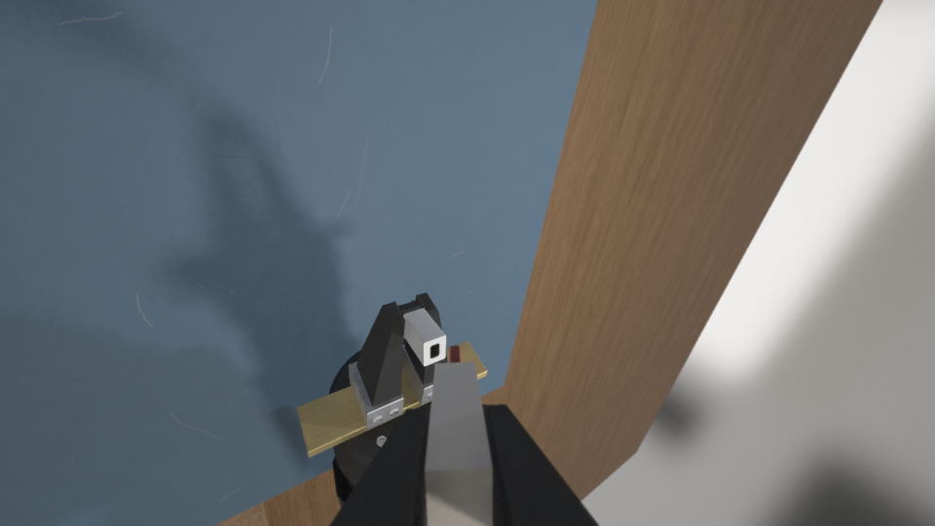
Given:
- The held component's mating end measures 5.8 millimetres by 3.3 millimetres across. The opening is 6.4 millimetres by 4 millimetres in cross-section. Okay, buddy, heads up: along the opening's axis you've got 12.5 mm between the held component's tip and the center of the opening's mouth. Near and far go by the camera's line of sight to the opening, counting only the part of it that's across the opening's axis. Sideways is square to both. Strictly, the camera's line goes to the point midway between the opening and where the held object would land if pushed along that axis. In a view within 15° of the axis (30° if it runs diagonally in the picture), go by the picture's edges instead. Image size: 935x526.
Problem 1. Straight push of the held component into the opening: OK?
No. Swing the held component's back end 17.0° right and 29.9° away from the camera, pivoting on its leading end. Shift the held component 4.8 mm left and 8.2 mm away from the camera. Then guide it straight in.
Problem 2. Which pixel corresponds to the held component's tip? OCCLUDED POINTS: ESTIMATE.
(454, 353)
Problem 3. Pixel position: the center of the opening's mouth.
(434, 351)
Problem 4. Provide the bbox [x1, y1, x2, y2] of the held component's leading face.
[449, 344, 460, 361]
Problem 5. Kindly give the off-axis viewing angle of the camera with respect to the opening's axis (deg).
51.0°
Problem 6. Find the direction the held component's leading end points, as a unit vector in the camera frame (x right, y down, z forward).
[-0.05, -0.23, 0.97]
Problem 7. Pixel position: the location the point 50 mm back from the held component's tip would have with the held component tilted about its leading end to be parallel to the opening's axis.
(570, 500)
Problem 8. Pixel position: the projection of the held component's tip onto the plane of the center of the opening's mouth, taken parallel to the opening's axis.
(436, 330)
